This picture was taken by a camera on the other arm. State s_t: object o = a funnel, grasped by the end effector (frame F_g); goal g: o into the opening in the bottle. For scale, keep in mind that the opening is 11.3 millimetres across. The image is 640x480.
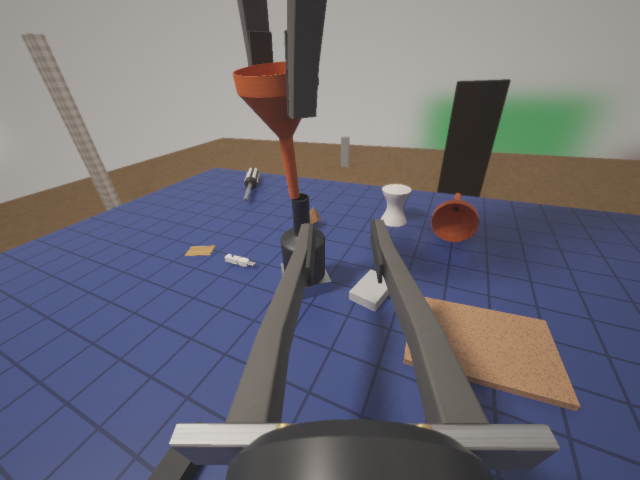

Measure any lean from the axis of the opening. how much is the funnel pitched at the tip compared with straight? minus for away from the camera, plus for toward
-2°
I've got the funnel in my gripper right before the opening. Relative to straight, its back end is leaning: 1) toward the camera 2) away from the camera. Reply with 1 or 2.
1
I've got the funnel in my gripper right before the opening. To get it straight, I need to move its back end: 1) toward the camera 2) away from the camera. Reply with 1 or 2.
2
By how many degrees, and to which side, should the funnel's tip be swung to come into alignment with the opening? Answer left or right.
4 degrees, left
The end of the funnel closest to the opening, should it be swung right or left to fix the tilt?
It should be swung left.
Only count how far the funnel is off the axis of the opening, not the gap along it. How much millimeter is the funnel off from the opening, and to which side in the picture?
4.0 mm to the left
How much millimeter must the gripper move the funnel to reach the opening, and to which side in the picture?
4.0 mm to the right
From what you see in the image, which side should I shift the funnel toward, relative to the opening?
The right
